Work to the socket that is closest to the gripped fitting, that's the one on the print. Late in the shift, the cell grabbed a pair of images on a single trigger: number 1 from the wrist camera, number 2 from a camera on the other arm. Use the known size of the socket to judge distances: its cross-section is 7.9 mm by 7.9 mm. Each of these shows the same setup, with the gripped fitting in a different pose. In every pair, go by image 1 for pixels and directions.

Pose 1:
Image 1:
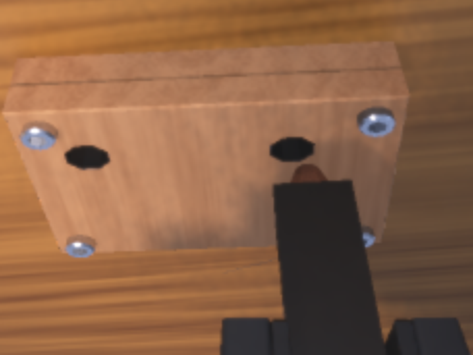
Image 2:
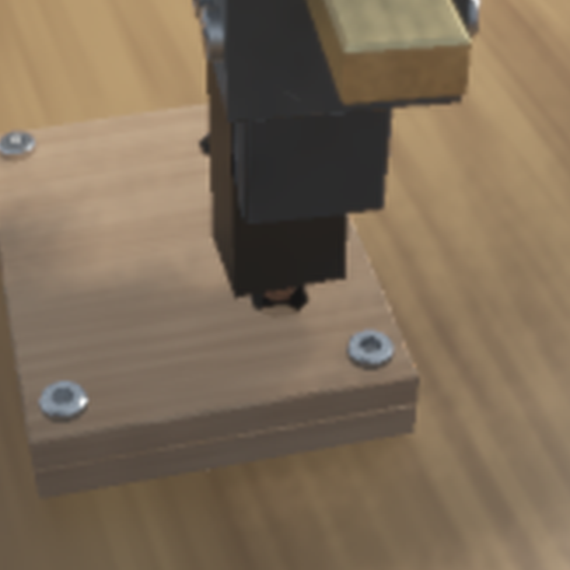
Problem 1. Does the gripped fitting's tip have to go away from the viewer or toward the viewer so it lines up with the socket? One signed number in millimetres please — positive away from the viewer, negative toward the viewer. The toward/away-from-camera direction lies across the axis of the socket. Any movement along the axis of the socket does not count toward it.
-1.0

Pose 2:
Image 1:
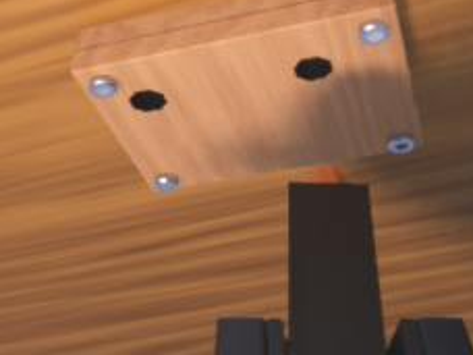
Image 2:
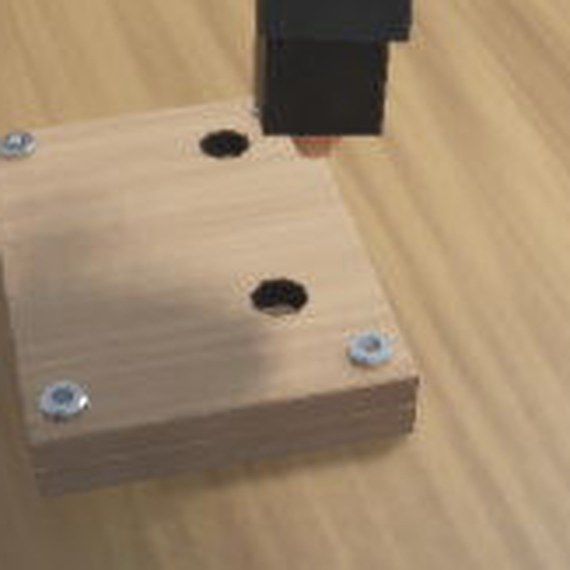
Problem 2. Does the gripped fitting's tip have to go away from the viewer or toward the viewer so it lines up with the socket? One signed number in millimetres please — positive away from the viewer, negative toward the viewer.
4.6

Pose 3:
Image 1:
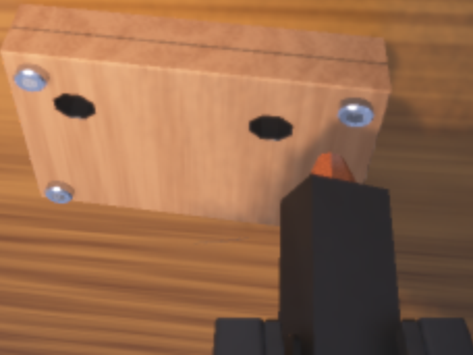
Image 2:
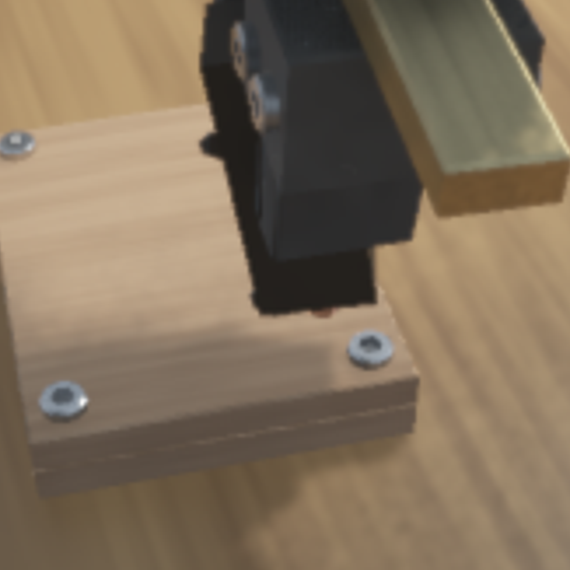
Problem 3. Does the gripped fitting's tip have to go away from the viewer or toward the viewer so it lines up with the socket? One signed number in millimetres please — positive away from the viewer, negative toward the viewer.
2.7

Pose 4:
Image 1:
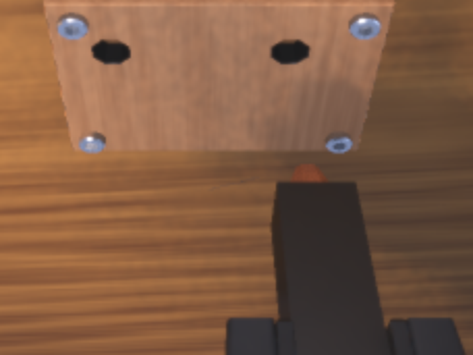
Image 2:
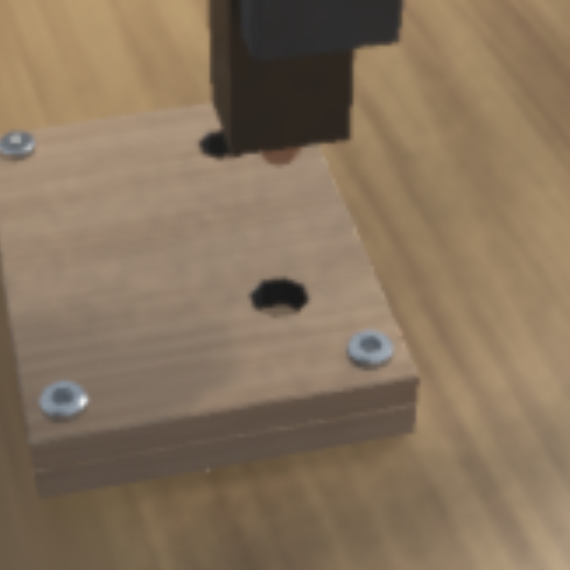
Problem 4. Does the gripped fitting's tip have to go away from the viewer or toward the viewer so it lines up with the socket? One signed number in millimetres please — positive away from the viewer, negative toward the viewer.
0.0

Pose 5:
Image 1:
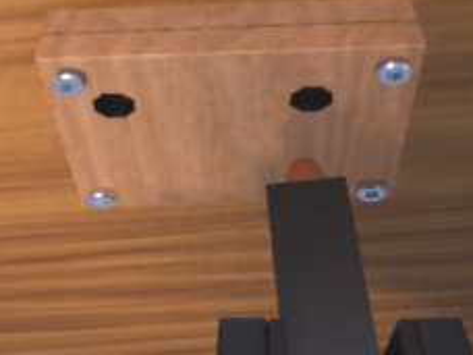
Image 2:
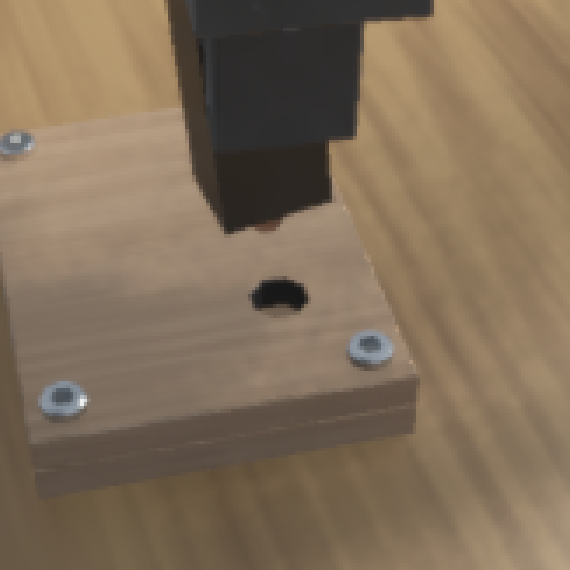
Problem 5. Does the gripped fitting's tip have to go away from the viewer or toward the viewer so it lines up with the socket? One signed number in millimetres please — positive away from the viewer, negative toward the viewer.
-0.7

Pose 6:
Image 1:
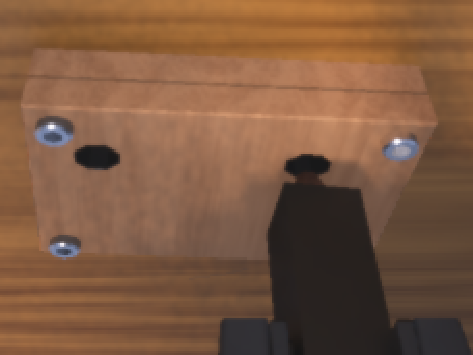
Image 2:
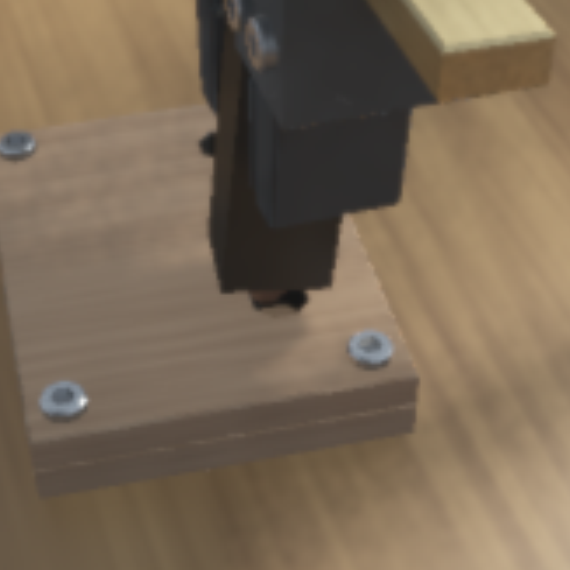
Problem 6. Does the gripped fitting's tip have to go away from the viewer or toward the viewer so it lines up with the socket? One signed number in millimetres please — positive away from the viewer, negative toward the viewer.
-2.1
